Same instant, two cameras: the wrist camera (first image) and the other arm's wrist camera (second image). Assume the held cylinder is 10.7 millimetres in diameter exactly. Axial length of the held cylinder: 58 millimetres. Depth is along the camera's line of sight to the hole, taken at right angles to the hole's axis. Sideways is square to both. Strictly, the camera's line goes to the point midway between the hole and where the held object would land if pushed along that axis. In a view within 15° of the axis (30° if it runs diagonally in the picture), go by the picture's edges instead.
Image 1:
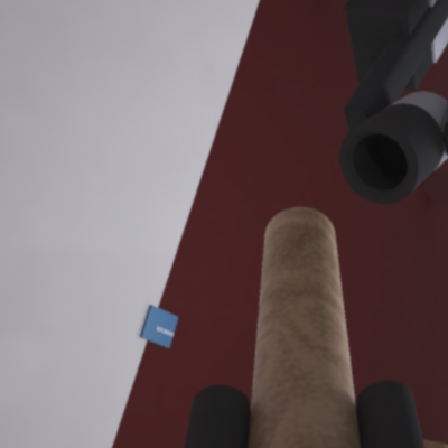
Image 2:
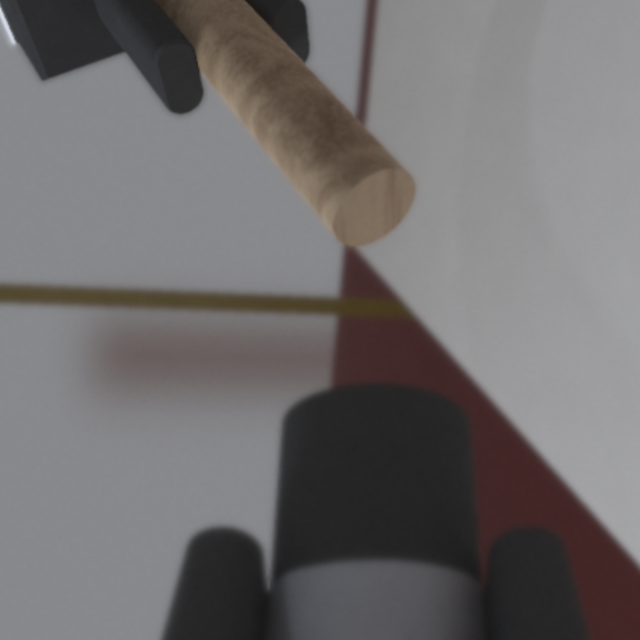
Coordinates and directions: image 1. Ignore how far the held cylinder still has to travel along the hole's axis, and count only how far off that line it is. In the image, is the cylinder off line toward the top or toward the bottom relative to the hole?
Toward the bottom

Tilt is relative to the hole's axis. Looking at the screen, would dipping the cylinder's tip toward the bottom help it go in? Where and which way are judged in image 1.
Yes

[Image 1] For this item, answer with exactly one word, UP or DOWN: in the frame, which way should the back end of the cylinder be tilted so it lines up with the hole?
UP

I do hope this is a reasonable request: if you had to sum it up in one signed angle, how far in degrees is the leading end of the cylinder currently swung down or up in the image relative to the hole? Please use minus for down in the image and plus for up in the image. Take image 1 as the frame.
+24°

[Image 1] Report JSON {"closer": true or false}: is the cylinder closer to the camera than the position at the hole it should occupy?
{"closer": false}

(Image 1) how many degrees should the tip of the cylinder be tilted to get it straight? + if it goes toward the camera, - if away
+22°

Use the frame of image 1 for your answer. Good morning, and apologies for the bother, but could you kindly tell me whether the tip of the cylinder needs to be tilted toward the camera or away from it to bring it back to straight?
Toward

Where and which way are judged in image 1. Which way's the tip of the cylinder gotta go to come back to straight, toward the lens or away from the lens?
Toward
